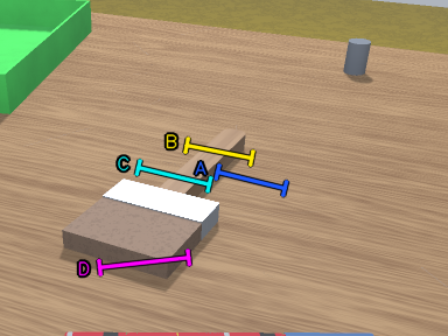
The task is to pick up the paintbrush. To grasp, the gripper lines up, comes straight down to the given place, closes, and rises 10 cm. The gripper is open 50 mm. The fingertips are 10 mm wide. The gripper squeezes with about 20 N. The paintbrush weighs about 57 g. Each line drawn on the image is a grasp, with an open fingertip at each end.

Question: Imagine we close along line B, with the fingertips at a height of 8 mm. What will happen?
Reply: It's held firmly, and lifts cleanly.
